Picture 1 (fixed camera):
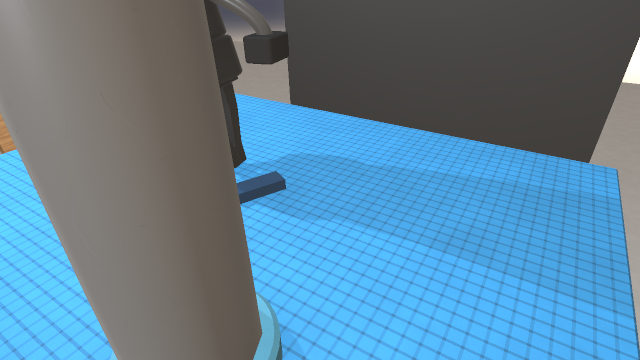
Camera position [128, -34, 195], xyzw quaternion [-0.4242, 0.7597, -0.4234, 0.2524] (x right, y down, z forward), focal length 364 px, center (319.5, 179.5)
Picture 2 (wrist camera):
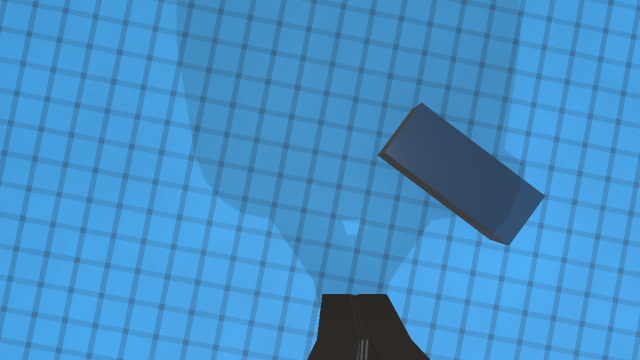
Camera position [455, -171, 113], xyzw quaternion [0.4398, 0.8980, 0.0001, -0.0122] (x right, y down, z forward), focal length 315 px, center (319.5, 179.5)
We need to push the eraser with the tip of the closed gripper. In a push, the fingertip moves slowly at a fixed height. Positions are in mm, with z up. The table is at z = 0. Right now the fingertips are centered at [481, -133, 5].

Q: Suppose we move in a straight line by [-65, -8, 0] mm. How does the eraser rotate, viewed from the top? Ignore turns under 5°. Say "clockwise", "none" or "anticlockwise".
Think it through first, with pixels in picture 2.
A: The push goes from [354, 311] to [450, 149].
In picture 2, it goes mostly up.
The center of mass is at [457, 174].
The push's line passes left of the center of mass.
Pushing up, left of the center of mass, turns it clockwise.
Answer: clockwise

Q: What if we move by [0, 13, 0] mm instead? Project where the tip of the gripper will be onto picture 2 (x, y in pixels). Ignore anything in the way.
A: [383, 334]

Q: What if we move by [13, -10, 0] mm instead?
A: [307, 324]

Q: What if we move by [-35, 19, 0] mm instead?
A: [459, 265]

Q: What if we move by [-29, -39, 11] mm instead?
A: [315, 174]
